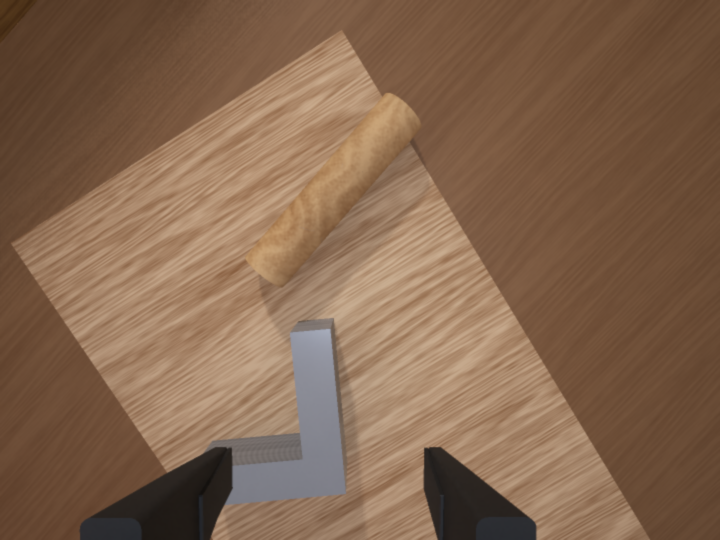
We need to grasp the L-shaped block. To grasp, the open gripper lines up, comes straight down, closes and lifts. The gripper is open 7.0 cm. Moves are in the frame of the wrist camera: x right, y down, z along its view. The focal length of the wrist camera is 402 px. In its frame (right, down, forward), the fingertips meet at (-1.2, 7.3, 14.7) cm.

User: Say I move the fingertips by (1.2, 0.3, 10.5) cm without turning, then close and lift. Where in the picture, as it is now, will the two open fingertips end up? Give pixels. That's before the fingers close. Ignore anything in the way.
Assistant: (305, 389) and (417, 389)

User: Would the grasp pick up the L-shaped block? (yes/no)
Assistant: no
